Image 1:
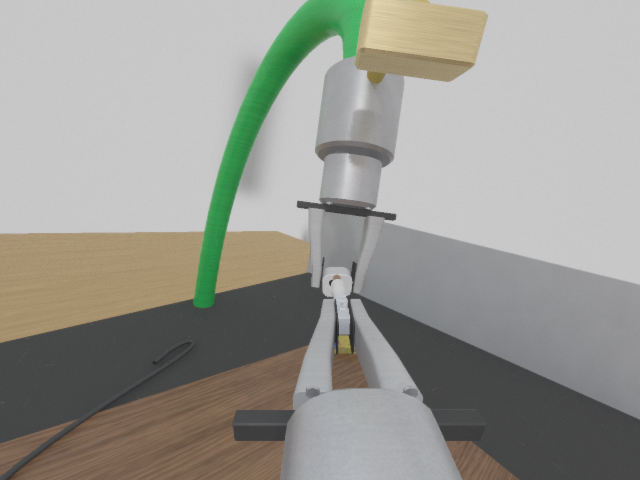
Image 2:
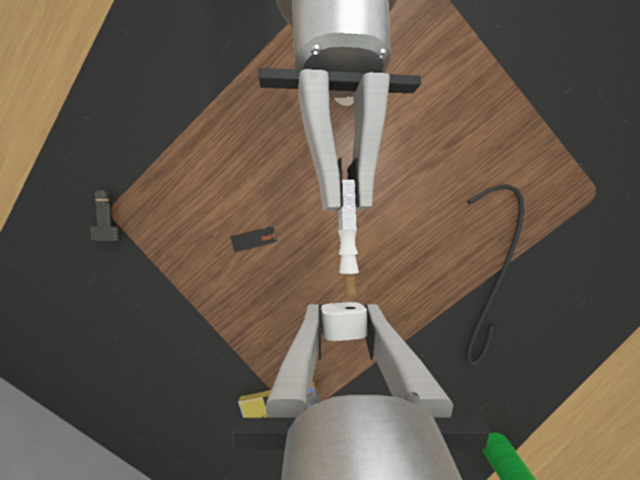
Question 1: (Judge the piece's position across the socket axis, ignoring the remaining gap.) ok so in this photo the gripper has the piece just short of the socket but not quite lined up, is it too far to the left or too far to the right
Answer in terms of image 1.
too far to the right

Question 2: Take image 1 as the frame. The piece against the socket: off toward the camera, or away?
toward the camera
